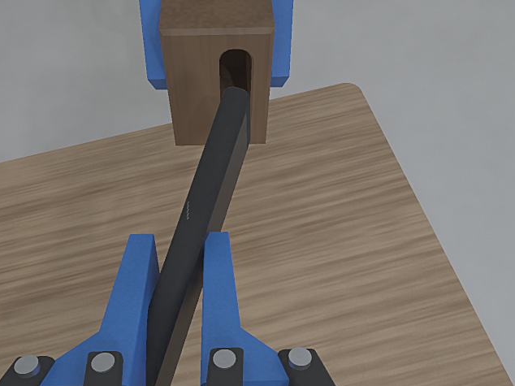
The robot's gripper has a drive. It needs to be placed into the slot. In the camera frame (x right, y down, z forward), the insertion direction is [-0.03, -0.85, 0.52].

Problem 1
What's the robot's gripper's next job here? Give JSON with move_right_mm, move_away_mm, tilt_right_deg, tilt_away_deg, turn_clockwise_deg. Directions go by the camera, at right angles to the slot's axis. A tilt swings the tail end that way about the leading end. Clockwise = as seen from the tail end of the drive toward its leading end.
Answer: {"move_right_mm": -0.9, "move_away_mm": 14.2, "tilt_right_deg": 19, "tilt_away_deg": -17, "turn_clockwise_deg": 0}
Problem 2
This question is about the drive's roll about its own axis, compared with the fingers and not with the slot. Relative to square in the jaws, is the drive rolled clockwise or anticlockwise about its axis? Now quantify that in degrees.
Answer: 3° anticlockwise
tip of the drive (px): [239, 114]
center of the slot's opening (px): [235, 91]
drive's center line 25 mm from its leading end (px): [214, 187]
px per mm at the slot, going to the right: 2.7
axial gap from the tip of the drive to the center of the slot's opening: 28.0 mm
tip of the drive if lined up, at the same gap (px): [238, 147]
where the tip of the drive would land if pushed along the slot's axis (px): [236, 57]
